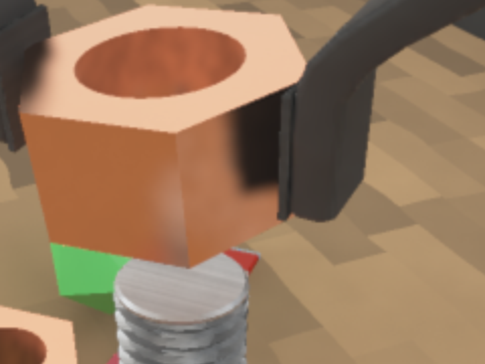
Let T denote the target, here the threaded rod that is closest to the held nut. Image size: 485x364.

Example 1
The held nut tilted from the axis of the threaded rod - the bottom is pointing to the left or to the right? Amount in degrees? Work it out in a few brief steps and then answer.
Bottom at (174, 188)
20 mm back along its center line: (160, 62)
If it were straight, that would be at (172, 59)
The difference has a component of 12.2 px to the left
At about 7.13 px/mm, that's 12.2 / 7.13 = 1.7 mm
Its rear end leans asin(1.7 / 20) = 5° that way, so its bottom points to the right
=> Right, 5°
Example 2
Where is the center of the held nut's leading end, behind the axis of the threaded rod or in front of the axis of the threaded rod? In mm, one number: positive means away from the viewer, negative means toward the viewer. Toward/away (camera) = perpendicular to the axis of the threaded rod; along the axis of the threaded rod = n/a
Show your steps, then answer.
Bottom at (174, 188), threaded rod at (181, 278)
Gap along the axis ≈ 18.1 mm
Pushed straight on, it lands at (176, 285)
Its miss has a component of 6.5 px toward the viewer
Scale that way ≈ 3.29 px/mm
Offset = 6.5 / 3.29 = 2.0 mm
=> -2.0
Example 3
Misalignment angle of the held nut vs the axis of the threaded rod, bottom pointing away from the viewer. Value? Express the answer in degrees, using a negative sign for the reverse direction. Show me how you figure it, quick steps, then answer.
If it were straight, the held nut would be seen about 62° from end-on
It's seen about 60° from end-on
Its rear end leans 62 - 60 = 2° toward the viewer, so its bottom points away from the viewer
=> 2
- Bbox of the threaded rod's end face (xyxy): [118, 245, 245, 316]
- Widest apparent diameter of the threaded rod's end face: 127 px
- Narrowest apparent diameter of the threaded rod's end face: 71 px
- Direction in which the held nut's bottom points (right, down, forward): [0.07, 0.74, 0.67]
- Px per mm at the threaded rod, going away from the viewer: 3.3
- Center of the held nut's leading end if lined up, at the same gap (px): (180, 182)
